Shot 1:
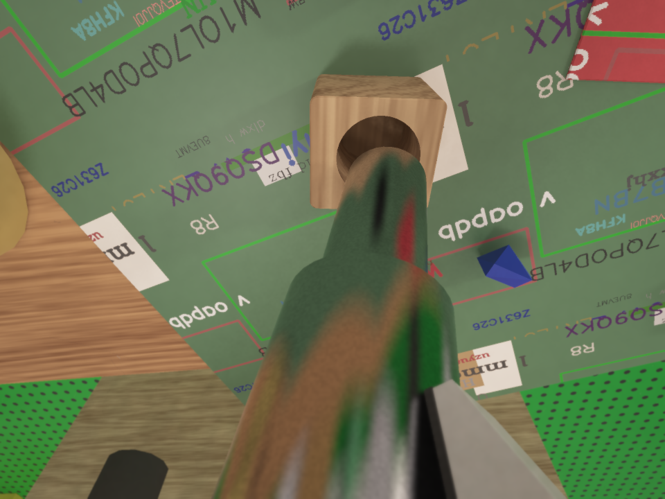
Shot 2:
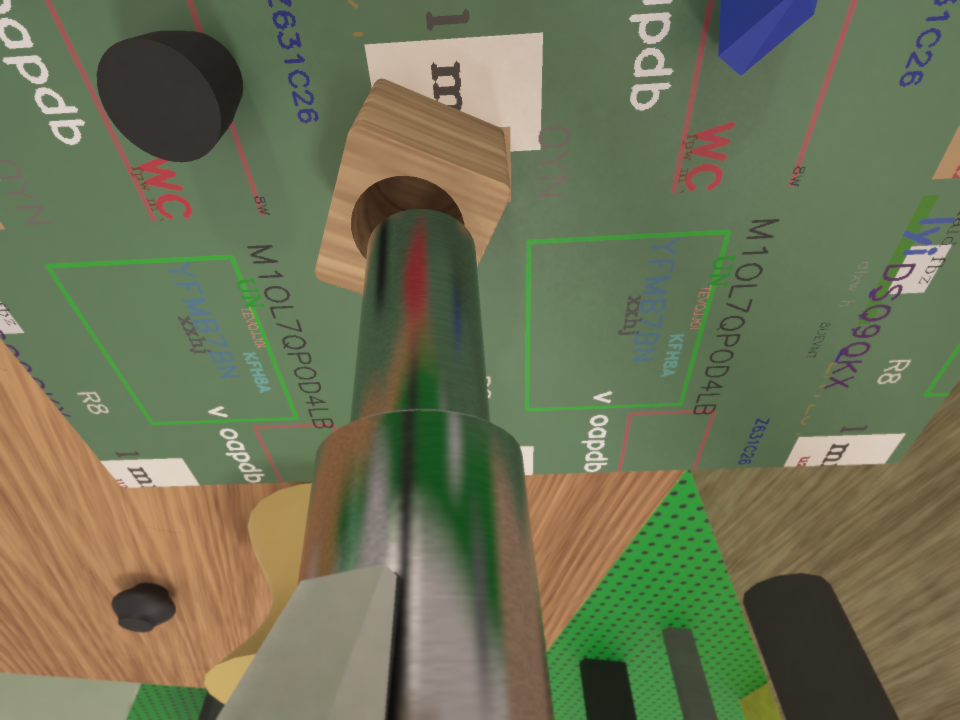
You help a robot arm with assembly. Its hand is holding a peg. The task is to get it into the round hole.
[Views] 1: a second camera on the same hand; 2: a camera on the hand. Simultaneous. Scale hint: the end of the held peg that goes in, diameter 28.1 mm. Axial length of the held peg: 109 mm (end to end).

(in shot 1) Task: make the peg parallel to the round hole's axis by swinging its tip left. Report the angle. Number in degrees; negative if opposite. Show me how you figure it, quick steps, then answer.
Tip at (385, 183)
50 mm back along its center line: (371, 282)
If it were straight, that would be at (406, 267)
The difference has a component of 37.8 px left
At about 4.0 px/mm, that's 37.8 / 4.0 = 9.4 mm
Its back end leans asin(9.4 / 50) = 11° that way, so its tip points right
Final answer: 11
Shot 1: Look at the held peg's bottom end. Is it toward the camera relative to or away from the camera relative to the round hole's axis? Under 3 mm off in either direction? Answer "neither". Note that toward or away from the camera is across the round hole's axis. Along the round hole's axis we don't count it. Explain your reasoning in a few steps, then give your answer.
Shot 1: tip at (385, 183), round hole at (378, 158)
Shot 2: tip at (422, 253), round hole at (408, 231)
Let g be the gap along the axis, d the offset away from shot 1's camera, and s the offset to the right in shot 1
s ≈ 0.7 mm
In shot 1 it looks 9.1 mm out along the axis: 0.36 g + 0.93 d - 0.01 s = 9.1
In shot 2 it looks 4.8 mm out along the axis: 0.48 g - 0.17 d - 0.86 s = 4.8
Solving: g = 12.9 mm, d = 4.8 mm
Final answer: away
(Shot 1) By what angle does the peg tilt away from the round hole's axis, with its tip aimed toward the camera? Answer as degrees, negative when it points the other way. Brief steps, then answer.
Tip at (385, 183)
50 mm back along its center line: (371, 282)
If it were straight, that would be at (406, 267)
The difference has a component of 10.8 px away from the camera
At about 3.13 px/mm, that's 10.8 / 3.13 = 3.5 mm
Its back end leans asin(3.5 / 50) = 4° that way, so its tip points toward the camera
Final answer: 4
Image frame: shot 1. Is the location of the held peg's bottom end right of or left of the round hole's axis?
right
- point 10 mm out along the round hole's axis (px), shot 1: (380, 168)
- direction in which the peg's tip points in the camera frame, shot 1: [0.19, -0.64, 0.74]
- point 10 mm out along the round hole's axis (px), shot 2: (404, 249)
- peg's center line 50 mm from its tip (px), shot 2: (420, 417)
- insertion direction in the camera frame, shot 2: [0.01, -0.66, 0.76]
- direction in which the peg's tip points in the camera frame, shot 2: [-0.05, -0.79, 0.61]
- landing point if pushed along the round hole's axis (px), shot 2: (425, 230)
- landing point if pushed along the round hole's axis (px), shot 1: (382, 169)
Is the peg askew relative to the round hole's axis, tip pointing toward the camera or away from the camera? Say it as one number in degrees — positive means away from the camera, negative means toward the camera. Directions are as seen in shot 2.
-10
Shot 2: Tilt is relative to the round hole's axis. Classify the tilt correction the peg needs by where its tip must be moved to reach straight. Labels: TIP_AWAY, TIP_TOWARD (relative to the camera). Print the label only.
TIP_AWAY
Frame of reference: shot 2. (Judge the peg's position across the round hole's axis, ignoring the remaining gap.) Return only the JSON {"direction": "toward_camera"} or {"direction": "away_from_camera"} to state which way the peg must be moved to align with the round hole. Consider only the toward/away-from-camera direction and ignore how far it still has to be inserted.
{"direction": "away_from_camera"}
